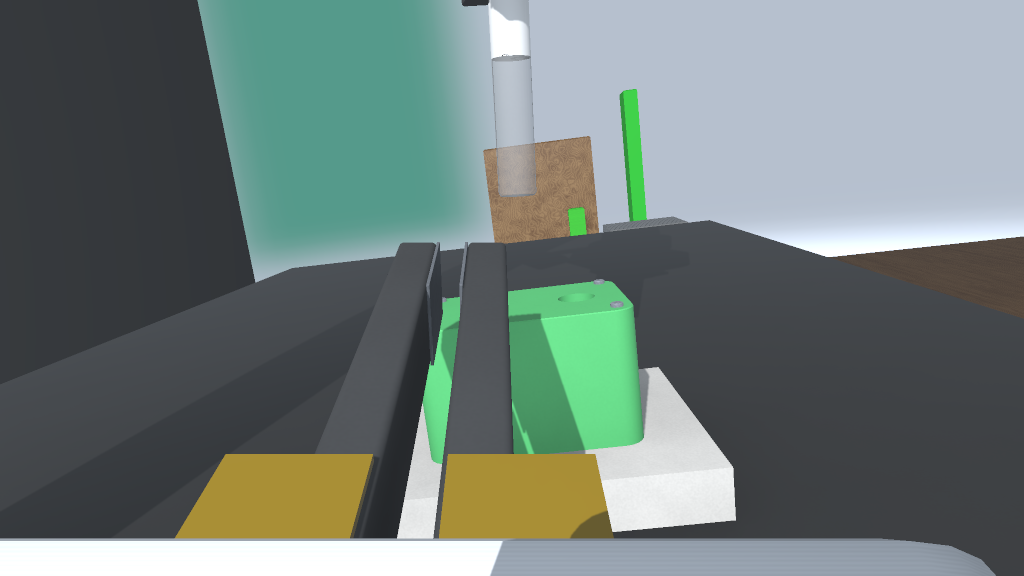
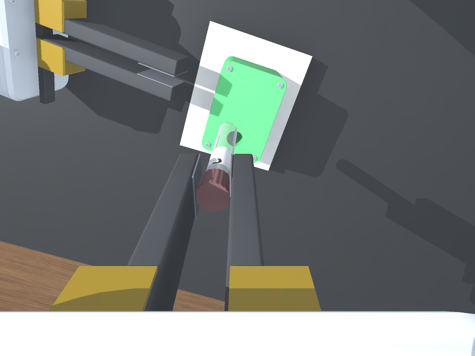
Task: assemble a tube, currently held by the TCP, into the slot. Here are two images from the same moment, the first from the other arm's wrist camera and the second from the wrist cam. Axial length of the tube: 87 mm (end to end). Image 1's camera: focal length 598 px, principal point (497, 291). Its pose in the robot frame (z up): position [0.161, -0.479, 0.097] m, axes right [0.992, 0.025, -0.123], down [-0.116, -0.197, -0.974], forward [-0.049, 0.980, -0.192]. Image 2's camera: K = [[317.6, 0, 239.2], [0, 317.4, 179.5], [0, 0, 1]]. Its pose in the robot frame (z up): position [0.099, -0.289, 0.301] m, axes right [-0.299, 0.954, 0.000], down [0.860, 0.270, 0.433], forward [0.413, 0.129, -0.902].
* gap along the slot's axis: 38.8 mm
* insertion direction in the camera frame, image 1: [0.12, 0.97, 0.19]
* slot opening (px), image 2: (234, 138)
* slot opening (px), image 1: (576, 297)
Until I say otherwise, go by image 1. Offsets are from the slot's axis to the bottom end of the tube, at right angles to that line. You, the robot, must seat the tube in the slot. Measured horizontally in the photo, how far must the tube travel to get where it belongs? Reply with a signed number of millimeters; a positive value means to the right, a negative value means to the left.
+16.2 mm
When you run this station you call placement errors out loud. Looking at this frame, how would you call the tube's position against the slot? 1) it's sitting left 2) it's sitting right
1
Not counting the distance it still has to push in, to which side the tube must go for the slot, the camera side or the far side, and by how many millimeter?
To the far side, 9.8 mm.
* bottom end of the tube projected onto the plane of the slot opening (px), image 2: (229, 116)
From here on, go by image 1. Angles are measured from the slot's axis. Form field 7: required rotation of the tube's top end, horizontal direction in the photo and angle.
Left, 4°
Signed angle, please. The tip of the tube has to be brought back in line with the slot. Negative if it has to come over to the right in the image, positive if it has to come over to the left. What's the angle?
-4°
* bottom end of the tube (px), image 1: (517, 195)
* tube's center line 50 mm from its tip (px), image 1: (509, 34)
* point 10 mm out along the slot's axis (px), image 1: (573, 270)
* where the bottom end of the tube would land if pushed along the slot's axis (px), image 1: (530, 308)
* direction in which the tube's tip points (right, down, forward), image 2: [0.05, -0.48, 0.88]
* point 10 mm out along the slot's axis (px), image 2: (234, 142)
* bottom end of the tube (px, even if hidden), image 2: (228, 130)
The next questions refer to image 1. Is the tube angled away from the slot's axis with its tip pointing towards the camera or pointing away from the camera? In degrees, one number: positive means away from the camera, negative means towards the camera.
2
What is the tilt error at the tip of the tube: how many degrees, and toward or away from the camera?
2° away from the camera
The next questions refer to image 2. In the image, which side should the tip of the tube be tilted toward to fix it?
Left
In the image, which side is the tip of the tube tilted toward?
Right
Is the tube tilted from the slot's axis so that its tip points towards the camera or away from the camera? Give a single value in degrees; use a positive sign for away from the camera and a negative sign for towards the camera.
-3
